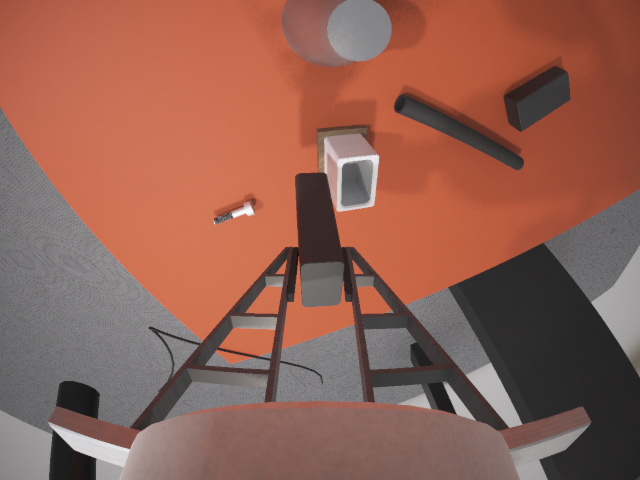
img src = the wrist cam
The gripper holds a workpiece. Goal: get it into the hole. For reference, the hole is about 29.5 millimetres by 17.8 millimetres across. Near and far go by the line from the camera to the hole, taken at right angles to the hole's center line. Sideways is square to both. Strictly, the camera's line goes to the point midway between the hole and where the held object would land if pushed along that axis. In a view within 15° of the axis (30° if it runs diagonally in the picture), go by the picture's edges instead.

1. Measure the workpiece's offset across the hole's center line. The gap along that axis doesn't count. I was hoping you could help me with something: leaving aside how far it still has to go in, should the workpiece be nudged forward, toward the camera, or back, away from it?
back
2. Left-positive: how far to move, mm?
-25 mm
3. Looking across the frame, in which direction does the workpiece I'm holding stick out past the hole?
To the left.
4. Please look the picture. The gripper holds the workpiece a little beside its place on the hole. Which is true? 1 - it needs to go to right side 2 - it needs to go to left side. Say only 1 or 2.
1
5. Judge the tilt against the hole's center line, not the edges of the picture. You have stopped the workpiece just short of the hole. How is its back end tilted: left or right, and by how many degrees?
Left, 8.1°
